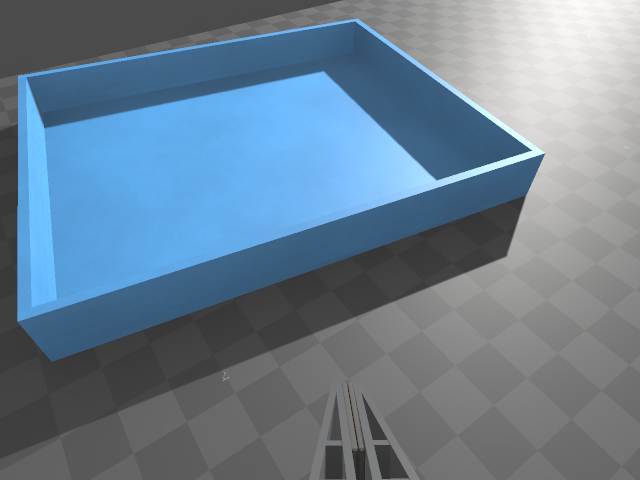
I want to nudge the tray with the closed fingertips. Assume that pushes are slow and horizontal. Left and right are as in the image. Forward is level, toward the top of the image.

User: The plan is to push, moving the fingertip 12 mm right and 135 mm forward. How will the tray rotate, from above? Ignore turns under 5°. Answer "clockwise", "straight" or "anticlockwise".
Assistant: anticlockwise
